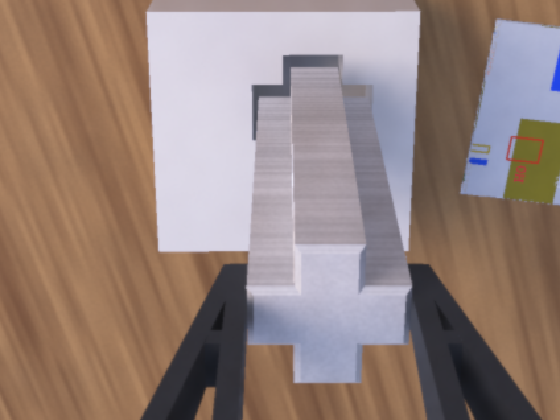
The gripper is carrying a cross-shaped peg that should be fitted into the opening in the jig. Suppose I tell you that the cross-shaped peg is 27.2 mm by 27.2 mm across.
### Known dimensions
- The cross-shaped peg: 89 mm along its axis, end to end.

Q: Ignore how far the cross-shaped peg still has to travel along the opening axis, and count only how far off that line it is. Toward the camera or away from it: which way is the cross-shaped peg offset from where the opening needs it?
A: Toward
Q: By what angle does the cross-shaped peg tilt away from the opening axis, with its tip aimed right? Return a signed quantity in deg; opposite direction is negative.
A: 0
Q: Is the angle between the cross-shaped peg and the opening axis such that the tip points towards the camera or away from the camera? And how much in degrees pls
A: towards, 2 deg
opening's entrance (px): (312, 112)
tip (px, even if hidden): (313, 116)
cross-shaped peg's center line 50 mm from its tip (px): (320, 210)
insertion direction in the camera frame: [0.00, -0.35, 0.94]
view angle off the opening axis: 20 deg
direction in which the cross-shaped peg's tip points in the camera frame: [0.00, -0.38, 0.92]
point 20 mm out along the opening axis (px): (314, 141)
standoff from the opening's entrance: 0.0069 m
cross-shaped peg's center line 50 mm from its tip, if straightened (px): (320, 202)
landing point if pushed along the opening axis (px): (312, 107)
